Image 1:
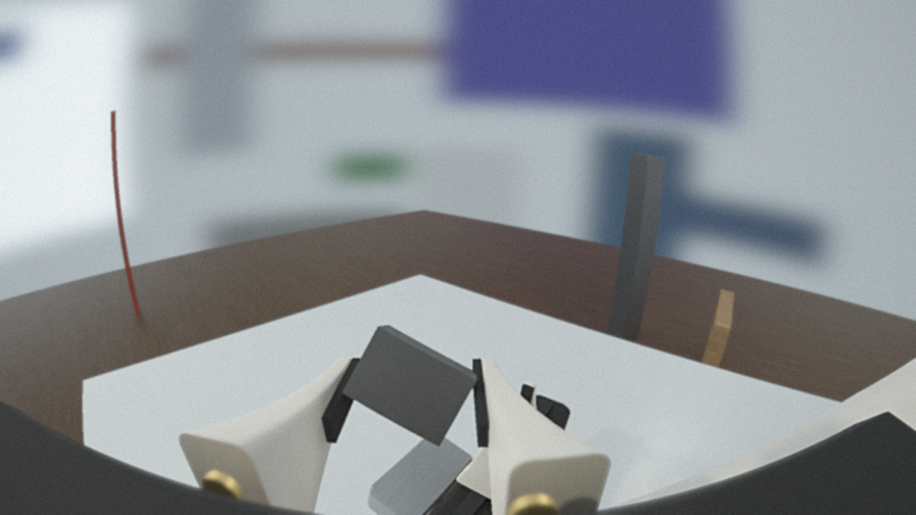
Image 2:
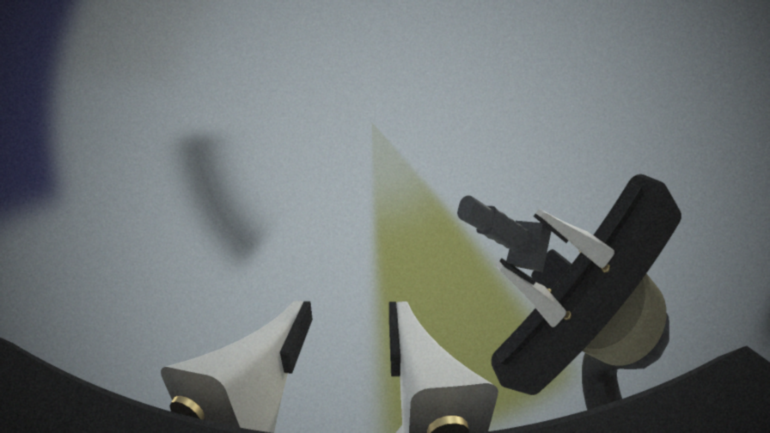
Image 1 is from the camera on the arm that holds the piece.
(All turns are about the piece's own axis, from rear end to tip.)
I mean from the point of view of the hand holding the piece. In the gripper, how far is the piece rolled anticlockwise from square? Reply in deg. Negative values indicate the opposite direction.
-29

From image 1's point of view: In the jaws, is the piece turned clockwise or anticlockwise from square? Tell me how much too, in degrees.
29 degrees clockwise
